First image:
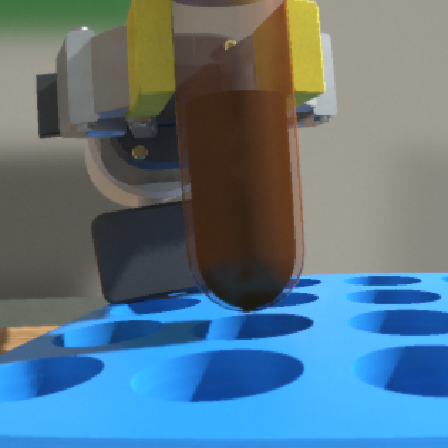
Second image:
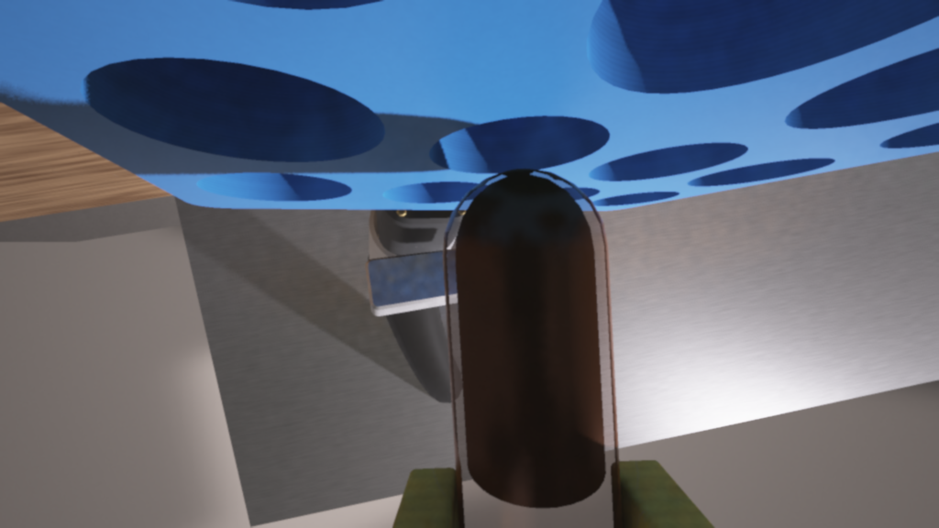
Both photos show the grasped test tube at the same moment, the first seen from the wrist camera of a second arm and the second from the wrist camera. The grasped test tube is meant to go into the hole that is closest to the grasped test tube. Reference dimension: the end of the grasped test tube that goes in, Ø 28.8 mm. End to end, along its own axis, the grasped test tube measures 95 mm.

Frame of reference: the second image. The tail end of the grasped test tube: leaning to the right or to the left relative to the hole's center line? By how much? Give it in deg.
0°
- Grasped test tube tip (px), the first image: (250, 310)
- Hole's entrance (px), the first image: (251, 325)
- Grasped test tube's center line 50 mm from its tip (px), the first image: (235, 110)
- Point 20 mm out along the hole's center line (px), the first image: (245, 245)
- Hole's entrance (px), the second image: (516, 152)
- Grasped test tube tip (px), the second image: (518, 172)
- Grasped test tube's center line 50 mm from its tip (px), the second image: (533, 446)
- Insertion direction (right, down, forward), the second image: [-0.06, -1.00, -0.02]
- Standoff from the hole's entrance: 3.8 mm
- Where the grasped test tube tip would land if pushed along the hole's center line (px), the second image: (516, 151)
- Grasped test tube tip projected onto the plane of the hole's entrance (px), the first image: (251, 325)
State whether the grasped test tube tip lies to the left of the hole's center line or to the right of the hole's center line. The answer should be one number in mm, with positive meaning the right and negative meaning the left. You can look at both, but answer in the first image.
0.0
